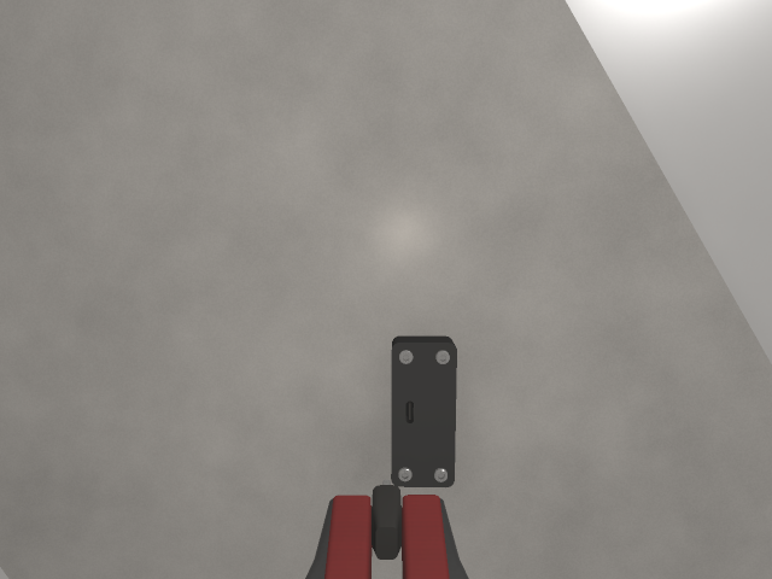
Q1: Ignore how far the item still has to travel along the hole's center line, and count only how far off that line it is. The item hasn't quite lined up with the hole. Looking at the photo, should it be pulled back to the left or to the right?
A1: It should be pulled back to the right.
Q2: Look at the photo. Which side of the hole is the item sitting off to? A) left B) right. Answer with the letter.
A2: A
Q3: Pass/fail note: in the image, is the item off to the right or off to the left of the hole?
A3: Off to the left
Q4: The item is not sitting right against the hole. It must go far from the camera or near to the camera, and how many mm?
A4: Near to the camera, by 7.8 mm.
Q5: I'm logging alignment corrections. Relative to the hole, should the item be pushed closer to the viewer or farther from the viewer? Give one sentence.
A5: It should be pushed closer to the viewer.
